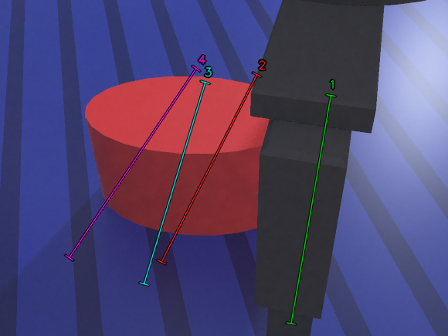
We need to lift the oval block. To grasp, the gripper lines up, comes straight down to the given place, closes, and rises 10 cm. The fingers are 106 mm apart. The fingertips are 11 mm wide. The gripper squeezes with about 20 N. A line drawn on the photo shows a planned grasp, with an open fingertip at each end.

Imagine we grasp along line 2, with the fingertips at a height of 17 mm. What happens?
It's held firmly, and lifts cleanly.
